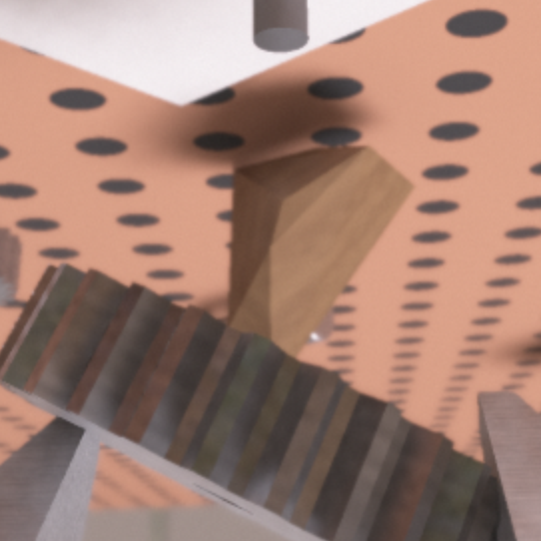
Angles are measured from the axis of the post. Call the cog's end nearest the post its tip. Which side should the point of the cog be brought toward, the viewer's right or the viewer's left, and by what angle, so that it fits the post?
The viewer's left, 26°
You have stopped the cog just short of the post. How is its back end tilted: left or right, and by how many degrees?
Left, 26°
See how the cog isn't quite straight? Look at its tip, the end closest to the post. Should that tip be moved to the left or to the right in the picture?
Left
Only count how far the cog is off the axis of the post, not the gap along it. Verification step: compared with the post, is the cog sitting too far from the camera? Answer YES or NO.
YES
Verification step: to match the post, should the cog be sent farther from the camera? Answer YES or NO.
NO
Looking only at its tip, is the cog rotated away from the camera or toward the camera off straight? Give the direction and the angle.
Toward the camera, 2°
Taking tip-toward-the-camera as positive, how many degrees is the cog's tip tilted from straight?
2 degrees
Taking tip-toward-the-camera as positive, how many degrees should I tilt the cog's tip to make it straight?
-2 degrees
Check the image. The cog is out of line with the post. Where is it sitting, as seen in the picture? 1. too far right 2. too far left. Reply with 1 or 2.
2
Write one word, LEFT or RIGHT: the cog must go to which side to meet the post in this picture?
RIGHT
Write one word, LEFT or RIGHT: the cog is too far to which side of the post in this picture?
LEFT
